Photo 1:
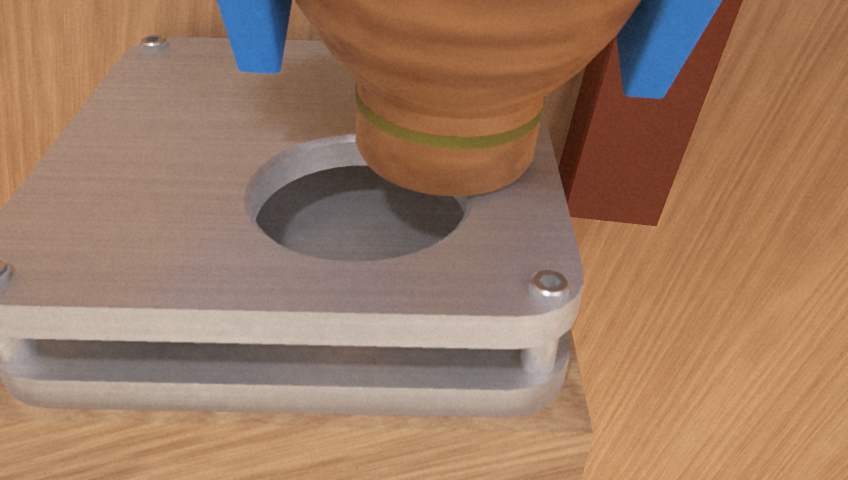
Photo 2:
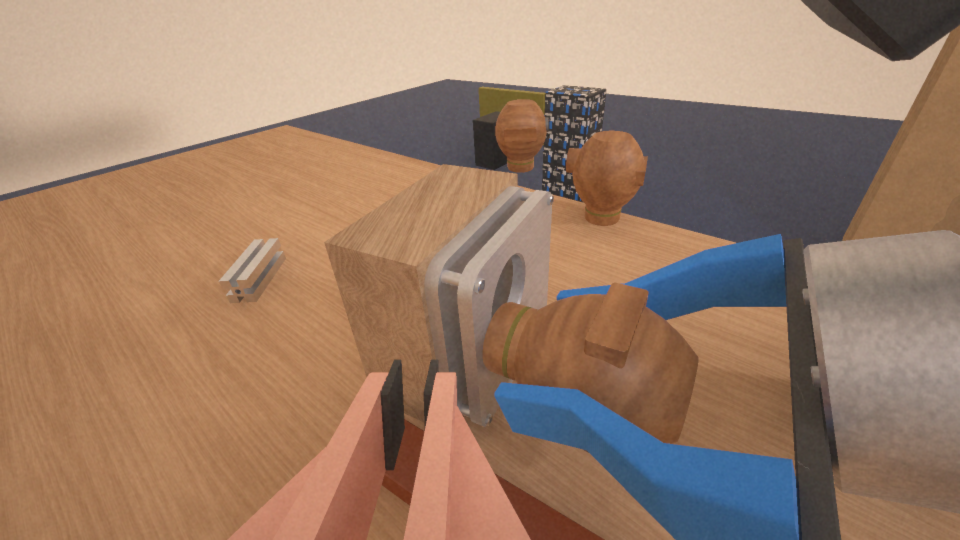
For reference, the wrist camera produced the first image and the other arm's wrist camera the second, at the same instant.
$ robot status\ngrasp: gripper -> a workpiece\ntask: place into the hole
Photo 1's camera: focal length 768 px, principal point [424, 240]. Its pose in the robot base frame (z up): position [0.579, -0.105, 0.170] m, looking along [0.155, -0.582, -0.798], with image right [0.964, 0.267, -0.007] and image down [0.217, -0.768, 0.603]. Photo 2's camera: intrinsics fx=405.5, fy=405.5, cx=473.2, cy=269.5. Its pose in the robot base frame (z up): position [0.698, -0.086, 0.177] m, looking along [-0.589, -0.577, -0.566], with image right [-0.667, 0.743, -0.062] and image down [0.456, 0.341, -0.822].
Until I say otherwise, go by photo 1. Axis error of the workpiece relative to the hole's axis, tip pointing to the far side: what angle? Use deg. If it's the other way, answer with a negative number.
1
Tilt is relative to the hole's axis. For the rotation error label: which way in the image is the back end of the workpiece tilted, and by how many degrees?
Right, 2°
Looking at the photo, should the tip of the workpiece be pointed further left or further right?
It should be pointed further right.
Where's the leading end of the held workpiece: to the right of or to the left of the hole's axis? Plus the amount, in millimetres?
right, 14.0 mm
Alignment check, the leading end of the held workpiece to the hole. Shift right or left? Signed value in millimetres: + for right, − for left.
-14.0
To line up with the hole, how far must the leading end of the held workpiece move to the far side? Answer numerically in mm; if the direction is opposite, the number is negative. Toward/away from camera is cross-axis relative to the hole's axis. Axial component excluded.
-12.4
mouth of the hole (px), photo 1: [360, 190]
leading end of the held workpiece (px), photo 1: [444, 147]
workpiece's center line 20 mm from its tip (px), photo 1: [455, 38]
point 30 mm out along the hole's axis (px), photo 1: [354, 7]
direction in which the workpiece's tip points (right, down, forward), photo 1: [-0.07, 0.78, 0.62]
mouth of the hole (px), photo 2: [509, 293]
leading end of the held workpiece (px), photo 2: [499, 335]
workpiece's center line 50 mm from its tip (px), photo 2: [617, 375]
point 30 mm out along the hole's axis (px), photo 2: [577, 311]
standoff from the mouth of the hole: 0.8 mm
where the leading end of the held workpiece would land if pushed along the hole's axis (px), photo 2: [497, 334]
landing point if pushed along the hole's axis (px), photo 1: [444, 151]
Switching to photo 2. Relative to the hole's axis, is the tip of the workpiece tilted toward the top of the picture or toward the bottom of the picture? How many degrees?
up, 1°
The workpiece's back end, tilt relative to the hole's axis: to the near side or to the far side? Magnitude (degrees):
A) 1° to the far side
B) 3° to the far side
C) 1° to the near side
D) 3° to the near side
D
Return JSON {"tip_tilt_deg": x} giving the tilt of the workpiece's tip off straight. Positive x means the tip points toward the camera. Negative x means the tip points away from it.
{"tip_tilt_deg": -3}
